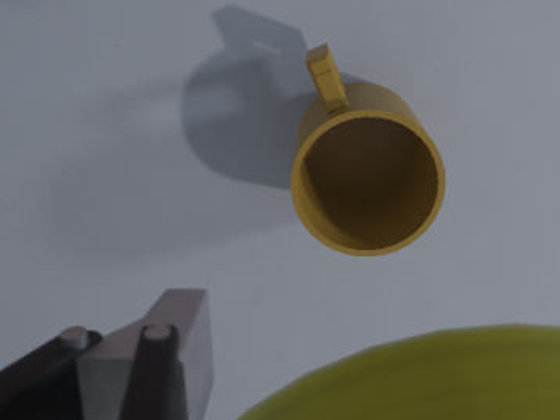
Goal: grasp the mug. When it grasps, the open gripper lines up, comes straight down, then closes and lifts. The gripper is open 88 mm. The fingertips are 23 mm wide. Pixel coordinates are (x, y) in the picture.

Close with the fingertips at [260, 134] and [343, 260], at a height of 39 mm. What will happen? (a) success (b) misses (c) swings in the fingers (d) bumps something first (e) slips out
e
